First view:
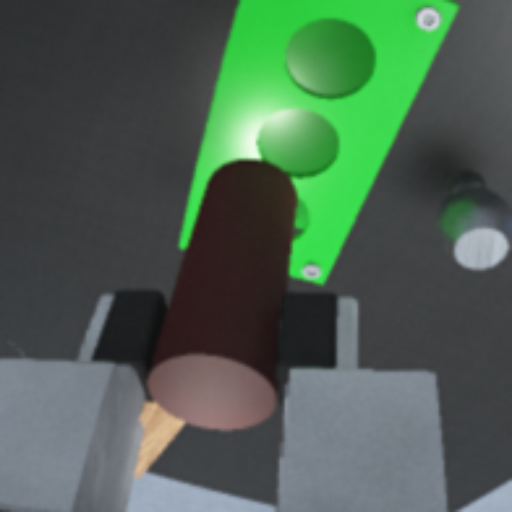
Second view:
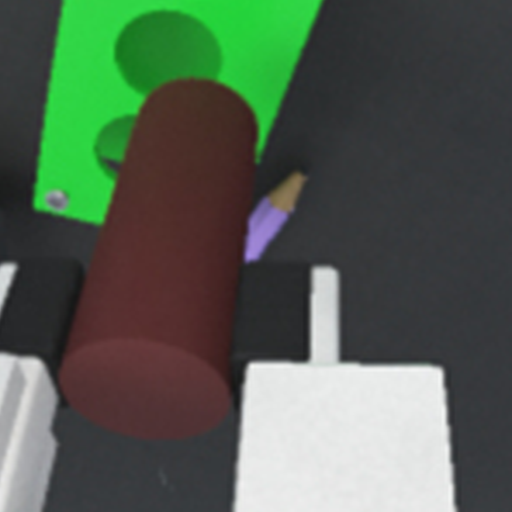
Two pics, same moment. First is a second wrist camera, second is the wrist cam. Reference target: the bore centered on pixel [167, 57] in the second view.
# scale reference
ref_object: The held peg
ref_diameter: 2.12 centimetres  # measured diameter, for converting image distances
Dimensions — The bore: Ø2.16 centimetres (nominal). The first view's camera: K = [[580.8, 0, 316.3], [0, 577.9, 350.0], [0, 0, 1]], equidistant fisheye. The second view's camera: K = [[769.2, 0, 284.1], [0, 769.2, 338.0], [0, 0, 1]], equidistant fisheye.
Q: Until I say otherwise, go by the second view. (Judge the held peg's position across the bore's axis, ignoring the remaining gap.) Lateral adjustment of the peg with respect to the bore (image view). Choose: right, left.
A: Left
